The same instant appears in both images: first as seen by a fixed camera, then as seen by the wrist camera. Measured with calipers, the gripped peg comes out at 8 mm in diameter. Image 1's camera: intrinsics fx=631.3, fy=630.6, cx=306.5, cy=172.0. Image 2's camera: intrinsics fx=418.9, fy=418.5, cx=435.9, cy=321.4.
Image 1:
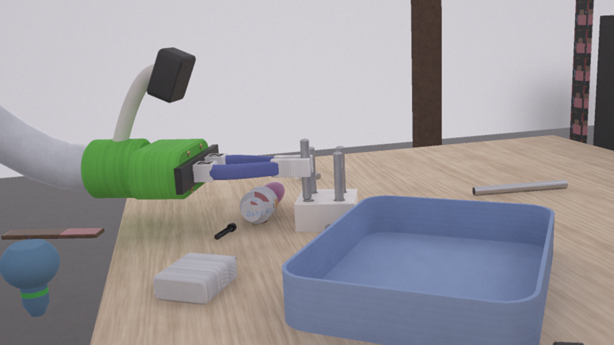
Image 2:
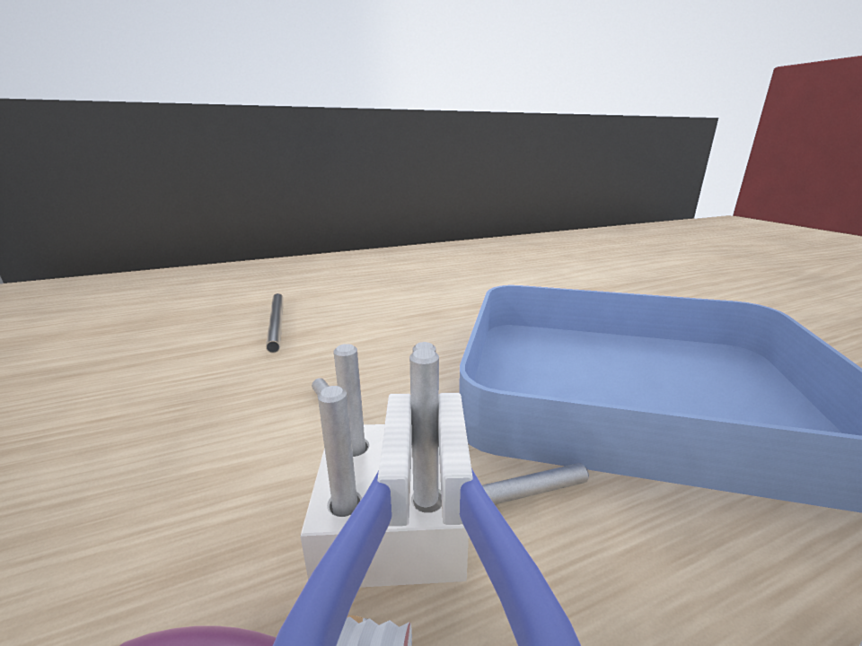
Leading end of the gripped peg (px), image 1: (307, 198)
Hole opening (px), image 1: (308, 200)
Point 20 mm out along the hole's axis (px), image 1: (307, 178)
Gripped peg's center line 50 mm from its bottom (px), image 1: (304, 142)
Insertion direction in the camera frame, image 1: [0.05, 0.97, 0.22]
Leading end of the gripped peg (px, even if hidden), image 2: (425, 499)
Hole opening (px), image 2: (428, 498)
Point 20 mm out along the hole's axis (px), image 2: (427, 450)
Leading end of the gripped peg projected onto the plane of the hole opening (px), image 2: (426, 502)
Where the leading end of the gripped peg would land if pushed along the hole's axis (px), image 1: (307, 200)
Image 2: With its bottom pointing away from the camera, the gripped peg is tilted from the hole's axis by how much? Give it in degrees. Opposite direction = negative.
0
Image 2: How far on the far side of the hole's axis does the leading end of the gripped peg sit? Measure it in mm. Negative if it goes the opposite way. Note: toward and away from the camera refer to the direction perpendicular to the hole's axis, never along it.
-1.4
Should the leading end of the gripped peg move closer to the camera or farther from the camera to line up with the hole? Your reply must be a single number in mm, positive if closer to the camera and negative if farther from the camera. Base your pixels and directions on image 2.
-1.4
